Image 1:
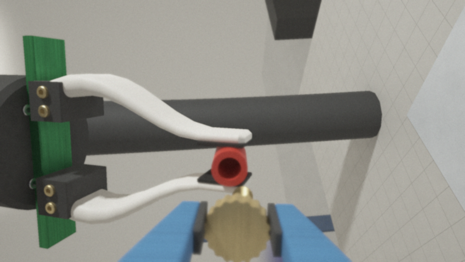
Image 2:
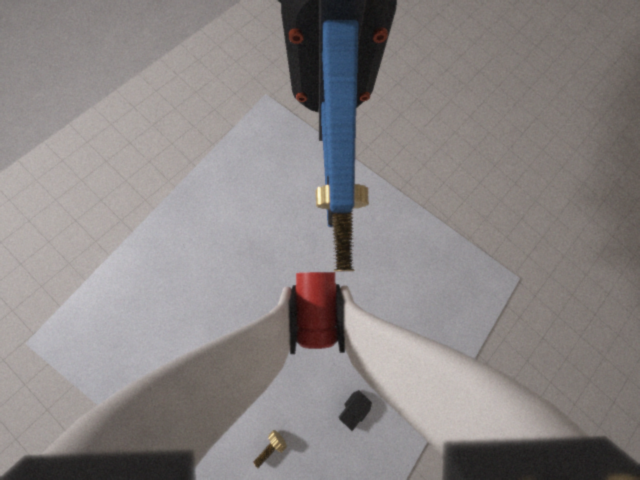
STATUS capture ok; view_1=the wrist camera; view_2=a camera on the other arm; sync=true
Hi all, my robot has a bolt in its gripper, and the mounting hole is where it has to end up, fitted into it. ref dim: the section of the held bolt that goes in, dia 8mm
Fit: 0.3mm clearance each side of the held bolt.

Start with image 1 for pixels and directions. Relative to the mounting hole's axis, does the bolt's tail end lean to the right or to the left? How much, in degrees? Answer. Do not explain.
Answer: left, 4°
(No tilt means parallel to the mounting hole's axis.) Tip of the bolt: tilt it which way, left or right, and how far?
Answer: 4° to the left
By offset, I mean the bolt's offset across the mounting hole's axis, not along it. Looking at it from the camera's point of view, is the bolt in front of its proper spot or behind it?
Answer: behind
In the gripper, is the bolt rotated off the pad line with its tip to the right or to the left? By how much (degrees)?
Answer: right, 4°
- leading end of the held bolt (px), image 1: (242, 196)
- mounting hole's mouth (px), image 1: (229, 168)
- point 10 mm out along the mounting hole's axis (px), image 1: (228, 176)
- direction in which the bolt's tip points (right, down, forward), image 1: [0.09, -0.16, 0.98]
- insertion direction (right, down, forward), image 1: [0.01, -0.16, 0.99]
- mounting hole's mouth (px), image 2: (315, 272)
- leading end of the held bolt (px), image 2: (344, 271)
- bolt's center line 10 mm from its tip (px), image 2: (343, 243)
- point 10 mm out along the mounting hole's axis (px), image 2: (315, 243)
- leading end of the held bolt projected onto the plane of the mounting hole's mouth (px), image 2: (344, 272)
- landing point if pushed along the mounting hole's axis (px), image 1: (242, 195)
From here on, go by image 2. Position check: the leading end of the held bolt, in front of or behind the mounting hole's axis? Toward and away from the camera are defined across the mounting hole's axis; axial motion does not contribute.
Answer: behind
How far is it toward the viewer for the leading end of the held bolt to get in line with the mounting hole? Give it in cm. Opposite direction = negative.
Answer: 0.55
